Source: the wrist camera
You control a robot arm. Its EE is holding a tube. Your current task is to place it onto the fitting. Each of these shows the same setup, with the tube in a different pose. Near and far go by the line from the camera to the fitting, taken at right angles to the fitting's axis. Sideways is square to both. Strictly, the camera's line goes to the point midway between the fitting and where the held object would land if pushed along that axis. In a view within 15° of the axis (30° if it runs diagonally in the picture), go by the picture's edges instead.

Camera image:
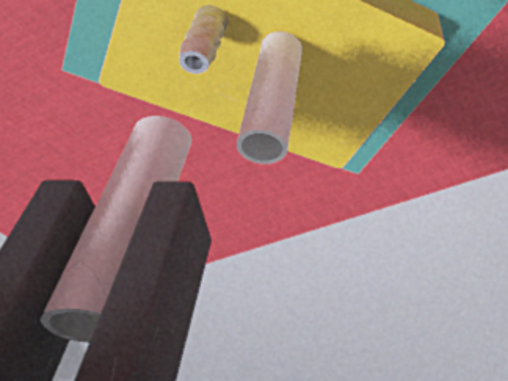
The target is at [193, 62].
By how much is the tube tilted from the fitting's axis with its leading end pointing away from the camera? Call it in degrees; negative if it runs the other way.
0.0
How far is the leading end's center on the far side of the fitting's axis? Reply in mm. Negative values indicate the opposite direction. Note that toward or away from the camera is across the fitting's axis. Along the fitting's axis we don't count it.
0.0
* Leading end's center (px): [163, 135]

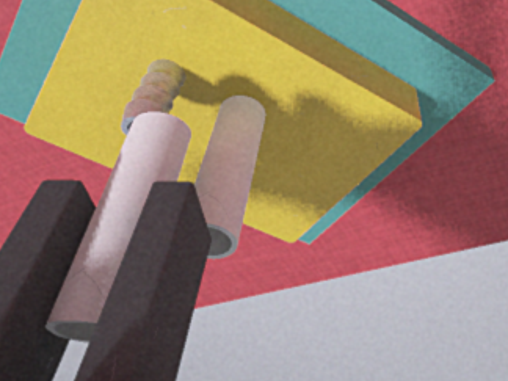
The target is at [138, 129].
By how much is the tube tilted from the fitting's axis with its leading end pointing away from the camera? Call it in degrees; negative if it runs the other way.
-9.4
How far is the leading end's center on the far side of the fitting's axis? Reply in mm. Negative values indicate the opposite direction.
-6.6
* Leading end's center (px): [162, 128]

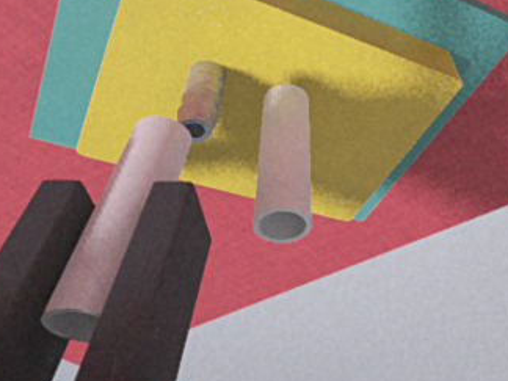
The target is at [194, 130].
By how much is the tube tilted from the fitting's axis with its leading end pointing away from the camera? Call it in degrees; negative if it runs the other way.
-3.8
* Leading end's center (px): [163, 135]

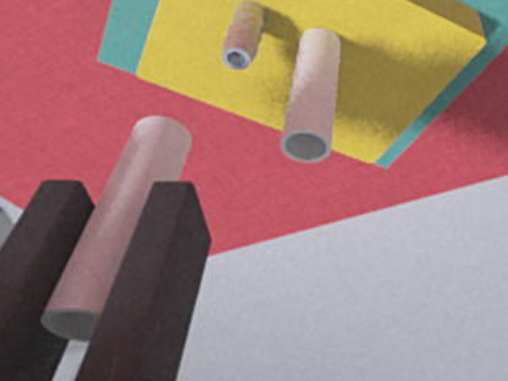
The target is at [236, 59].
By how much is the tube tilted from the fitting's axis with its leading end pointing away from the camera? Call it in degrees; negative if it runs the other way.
+2.3
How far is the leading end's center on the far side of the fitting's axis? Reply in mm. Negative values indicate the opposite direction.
+5.5
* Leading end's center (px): [163, 135]

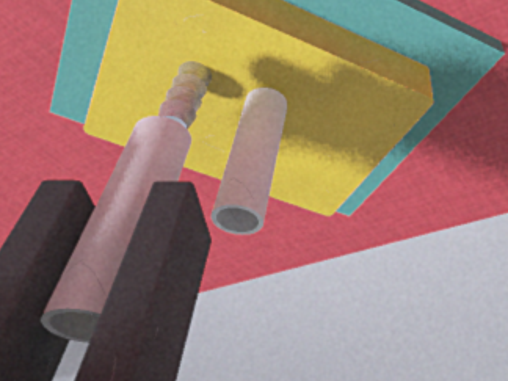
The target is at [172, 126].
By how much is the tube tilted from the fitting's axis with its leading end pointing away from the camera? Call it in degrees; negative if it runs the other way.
+0.8
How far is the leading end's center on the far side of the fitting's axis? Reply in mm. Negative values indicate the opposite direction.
-14.0
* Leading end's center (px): [163, 135]

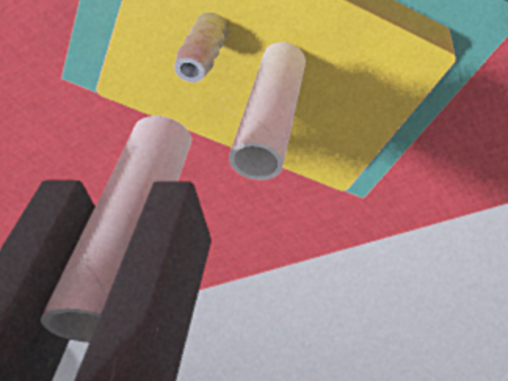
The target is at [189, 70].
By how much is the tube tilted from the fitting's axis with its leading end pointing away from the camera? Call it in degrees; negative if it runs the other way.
-1.4
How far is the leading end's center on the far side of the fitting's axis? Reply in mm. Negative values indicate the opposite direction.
+3.4
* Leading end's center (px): [163, 135]

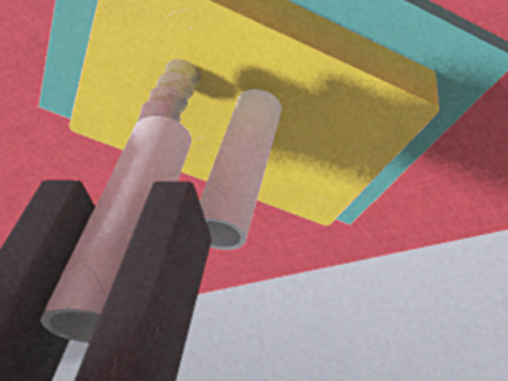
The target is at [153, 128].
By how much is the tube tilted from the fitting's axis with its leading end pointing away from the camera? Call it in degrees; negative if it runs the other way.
+2.5
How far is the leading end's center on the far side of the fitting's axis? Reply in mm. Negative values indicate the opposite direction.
-8.6
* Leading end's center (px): [163, 135]

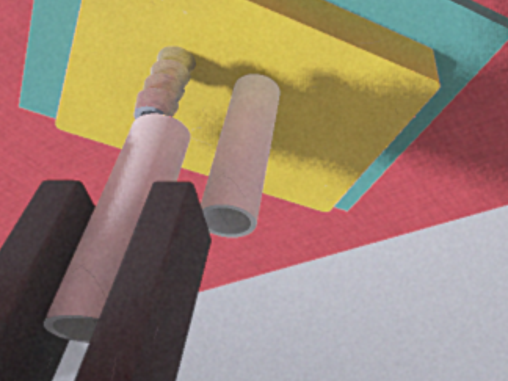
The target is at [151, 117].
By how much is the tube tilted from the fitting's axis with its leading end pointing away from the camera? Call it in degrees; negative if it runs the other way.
-2.3
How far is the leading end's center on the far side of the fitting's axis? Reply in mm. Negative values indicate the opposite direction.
-3.1
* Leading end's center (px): [162, 131]
